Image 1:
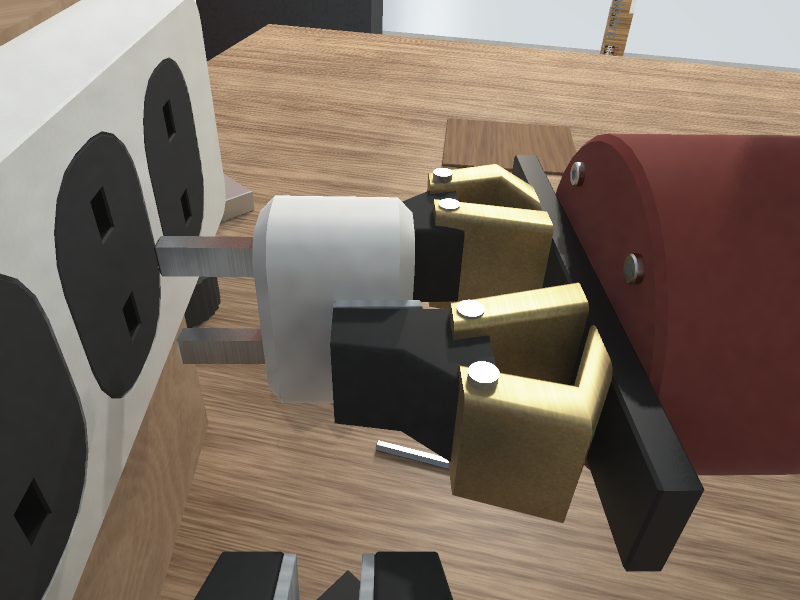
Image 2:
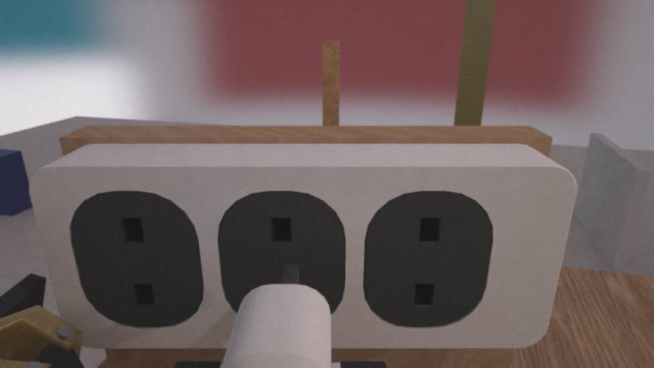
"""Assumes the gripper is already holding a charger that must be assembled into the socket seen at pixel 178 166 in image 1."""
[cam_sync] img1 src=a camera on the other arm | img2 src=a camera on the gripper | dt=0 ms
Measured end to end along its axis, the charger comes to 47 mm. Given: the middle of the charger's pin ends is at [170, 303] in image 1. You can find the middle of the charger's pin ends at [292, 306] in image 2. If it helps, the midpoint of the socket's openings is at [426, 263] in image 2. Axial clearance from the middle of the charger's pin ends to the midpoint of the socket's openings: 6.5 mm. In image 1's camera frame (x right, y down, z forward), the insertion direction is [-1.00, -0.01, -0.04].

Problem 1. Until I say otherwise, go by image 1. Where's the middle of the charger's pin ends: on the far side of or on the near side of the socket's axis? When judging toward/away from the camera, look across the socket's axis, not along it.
near side
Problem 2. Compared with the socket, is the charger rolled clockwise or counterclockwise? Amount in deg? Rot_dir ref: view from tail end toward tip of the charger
0.0 degrees
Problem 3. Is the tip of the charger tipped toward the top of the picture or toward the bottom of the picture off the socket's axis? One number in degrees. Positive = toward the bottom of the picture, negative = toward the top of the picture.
0.0
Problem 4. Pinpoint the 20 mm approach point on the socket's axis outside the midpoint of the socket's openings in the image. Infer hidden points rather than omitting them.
[263, 167]
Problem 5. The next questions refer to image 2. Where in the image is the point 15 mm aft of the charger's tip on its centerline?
[288, 341]
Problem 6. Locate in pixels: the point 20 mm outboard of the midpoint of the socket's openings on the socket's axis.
[443, 304]
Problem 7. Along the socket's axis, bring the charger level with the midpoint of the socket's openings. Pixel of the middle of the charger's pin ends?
[294, 293]
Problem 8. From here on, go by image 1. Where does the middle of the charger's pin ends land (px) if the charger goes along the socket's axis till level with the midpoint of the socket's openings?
[136, 303]
